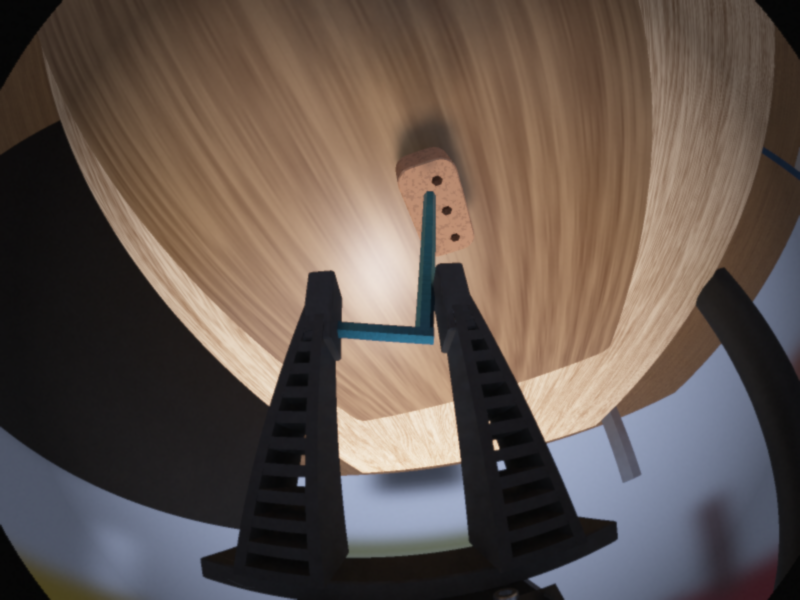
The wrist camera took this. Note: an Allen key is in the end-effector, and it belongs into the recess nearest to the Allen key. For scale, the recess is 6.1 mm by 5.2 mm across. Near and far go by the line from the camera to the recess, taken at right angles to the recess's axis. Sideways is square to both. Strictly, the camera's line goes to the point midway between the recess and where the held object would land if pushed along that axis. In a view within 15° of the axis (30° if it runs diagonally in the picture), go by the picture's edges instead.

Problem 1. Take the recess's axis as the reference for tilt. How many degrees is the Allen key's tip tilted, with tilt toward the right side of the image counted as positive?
12°

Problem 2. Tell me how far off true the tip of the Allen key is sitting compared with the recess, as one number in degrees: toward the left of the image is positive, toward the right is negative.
-12°

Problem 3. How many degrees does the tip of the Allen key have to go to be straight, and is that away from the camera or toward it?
5°, away from the camera

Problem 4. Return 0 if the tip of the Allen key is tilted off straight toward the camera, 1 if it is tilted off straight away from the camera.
0

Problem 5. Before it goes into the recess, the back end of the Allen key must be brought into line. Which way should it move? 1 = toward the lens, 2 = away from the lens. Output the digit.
1

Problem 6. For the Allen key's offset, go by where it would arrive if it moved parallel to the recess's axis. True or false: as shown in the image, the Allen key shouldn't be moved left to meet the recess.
True

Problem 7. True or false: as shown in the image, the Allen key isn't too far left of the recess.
False

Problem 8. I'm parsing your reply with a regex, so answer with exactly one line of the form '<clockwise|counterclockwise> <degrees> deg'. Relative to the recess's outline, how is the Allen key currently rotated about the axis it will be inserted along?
clockwise 20 deg

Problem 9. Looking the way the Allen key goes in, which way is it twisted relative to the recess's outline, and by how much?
Clockwise, 20°

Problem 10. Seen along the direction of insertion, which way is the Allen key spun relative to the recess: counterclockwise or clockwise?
It's spun clockwise.
